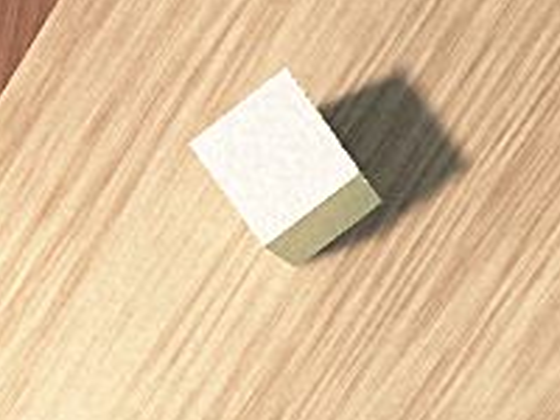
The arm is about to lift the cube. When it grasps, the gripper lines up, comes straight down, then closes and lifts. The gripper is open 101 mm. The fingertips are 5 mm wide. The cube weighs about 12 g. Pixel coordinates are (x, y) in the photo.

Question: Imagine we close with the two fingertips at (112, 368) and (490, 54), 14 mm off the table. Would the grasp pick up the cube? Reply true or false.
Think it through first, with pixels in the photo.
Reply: Way in: clear.
The fingers overlap it by 10 mm from their tips.
Width at the pads: 23 mm
Once gripped, the pads press on it head-on.
Weight: about 12 g
Center of mass: (291, 174), 8 mm horizontally from the middle of where it's gripped
The pads can hold that.
Answer: true
